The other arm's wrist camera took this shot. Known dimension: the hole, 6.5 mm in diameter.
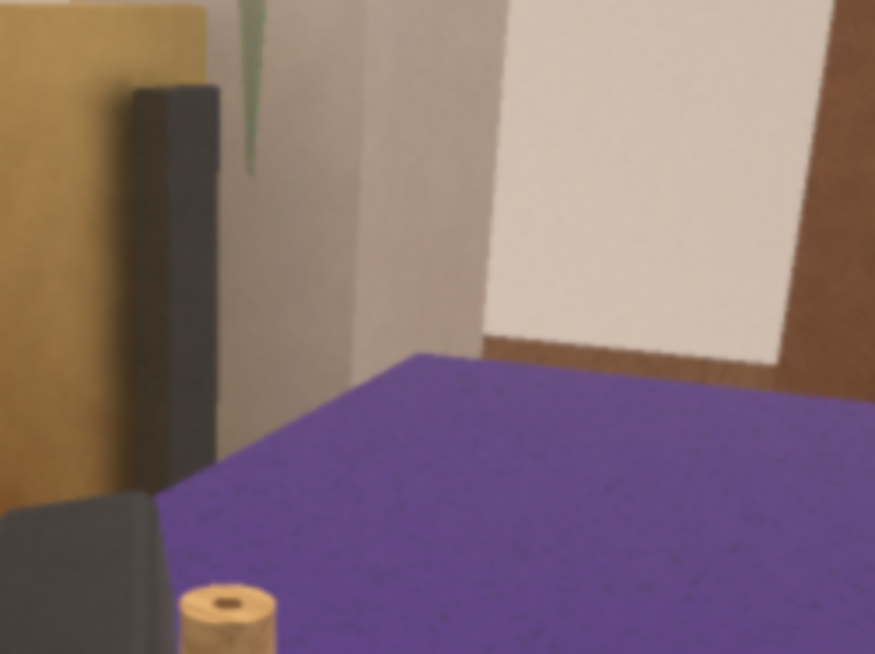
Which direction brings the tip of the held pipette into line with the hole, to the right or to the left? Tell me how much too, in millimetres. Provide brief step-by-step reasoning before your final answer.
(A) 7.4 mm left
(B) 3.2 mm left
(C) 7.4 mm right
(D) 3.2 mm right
Leading end at (249, 176), hole at (227, 603)
Gap along the axis ≈ 80.7 mm
Pushed straight in, it lands at (243, 582)
Its miss has a component of 16.1 px to the right
Scale that way ≈ 4.98 px/mm
Offset = 16.1 / 4.98 = 3.2 mm
Answer: B
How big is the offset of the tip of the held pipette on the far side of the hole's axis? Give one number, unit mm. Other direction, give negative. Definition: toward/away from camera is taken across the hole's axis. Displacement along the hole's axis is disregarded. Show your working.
Leading end at (249, 176), hole at (227, 603)
Gap along the axis ≈ 80.7 mm
Pushed straight in, it lands at (243, 582)
Its miss has a component of 21.2 px further from the camera
Scale that way ≈ 1.94 px/mm
Offset = 21.2 / 1.94 = 10.9 mm
Answer: 10.9
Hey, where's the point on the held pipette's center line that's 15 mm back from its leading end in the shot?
(251, 90)
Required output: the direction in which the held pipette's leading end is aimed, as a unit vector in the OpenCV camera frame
[0.01, 0.93, 0.36]
